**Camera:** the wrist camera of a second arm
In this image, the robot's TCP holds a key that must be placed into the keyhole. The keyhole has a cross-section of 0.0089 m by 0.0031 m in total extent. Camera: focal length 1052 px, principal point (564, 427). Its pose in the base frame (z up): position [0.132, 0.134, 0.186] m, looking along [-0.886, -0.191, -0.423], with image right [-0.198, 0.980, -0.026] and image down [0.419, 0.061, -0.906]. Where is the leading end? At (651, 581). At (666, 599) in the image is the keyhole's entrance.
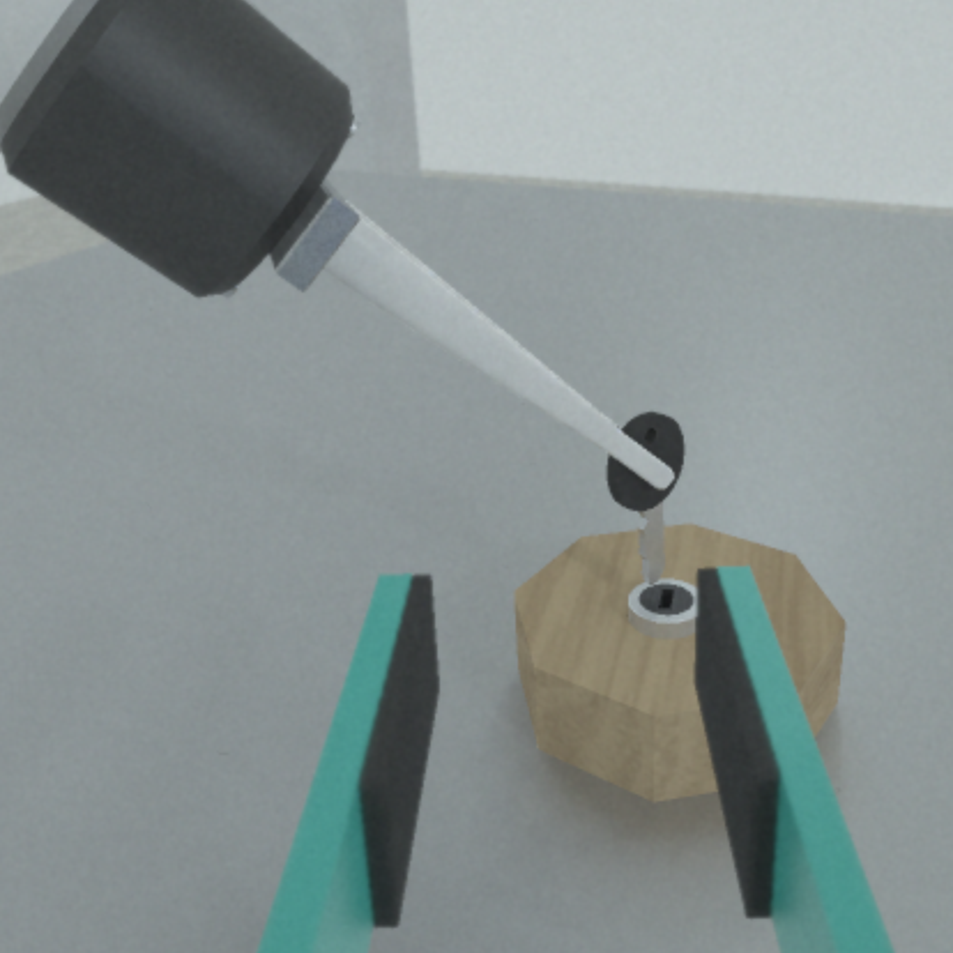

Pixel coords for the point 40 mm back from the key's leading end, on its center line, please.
(645, 440)
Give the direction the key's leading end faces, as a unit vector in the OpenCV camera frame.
[0.07, 0.92, 0.39]
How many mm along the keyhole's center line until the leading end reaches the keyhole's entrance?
2.9 mm
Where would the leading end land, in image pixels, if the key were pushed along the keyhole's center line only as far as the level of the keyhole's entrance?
(651, 591)
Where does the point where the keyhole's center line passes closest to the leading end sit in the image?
(666, 589)
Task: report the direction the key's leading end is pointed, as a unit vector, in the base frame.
[0.03, 0.05, -1.00]
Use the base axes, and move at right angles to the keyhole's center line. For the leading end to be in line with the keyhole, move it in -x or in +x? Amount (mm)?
+x, 3.0 mm
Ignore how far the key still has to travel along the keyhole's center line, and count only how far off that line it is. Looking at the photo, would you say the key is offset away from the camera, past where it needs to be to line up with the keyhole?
Yes
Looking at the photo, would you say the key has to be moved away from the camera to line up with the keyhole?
No
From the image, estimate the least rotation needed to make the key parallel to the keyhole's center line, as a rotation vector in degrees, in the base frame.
[-3, 2, 0]
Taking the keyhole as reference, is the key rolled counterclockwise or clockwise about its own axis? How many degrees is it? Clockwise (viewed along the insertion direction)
Can't tell exactly from this view: somewhere between 53° clockwise and 23° clockwise. I'd look again from closer, or from another side.
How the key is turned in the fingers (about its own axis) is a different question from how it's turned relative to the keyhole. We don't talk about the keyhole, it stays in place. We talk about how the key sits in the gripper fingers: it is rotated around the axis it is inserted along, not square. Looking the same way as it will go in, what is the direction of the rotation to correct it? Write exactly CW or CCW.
CW
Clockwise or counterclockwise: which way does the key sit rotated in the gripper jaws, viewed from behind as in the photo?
Counterclockwise
